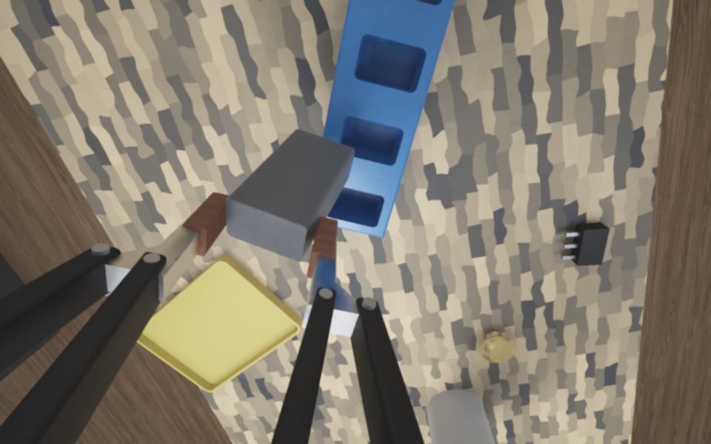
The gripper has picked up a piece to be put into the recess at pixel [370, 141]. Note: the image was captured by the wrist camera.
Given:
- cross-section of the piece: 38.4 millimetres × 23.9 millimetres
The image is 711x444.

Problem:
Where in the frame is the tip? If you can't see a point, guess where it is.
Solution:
[322, 154]
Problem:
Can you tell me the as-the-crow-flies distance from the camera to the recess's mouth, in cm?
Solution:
23.2 cm
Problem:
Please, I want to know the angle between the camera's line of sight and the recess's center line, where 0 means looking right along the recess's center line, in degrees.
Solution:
12 deg
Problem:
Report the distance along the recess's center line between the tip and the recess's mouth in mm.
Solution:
Can't tell exactly when looking along the axis: about 21 to 46 mm. A look from the side would settle it.
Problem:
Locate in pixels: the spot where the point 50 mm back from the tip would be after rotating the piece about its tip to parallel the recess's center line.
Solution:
[307, 180]
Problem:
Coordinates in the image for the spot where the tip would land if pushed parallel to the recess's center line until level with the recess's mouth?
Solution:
[328, 145]
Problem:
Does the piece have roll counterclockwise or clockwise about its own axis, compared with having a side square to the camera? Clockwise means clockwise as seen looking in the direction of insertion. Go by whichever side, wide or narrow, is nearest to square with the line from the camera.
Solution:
counterclockwise
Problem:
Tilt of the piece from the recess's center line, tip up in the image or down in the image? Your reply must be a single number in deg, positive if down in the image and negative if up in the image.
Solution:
-15
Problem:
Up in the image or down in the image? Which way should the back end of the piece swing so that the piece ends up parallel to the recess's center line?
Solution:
up
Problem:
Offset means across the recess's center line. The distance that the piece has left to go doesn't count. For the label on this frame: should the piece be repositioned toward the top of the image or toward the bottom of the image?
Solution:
Top
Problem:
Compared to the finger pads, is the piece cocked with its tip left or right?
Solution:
right
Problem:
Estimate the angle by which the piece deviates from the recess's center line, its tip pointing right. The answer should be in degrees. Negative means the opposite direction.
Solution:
13
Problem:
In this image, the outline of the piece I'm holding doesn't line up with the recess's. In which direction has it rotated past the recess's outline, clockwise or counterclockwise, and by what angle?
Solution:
Clockwise, 2°.
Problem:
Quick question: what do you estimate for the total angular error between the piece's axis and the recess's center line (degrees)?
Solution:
20 deg
